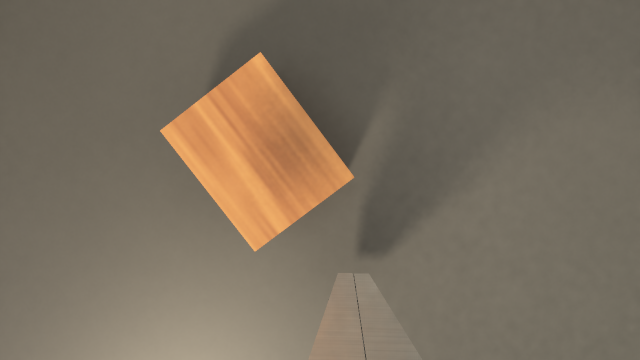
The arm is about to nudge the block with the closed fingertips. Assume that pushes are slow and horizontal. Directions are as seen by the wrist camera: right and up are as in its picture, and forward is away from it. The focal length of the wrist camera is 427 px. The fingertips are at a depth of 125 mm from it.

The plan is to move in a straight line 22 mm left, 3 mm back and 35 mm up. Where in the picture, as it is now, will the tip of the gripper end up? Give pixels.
(274, 173)

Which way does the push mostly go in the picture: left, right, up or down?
up

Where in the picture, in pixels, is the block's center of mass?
(264, 152)

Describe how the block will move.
It slides along with almost no turn.
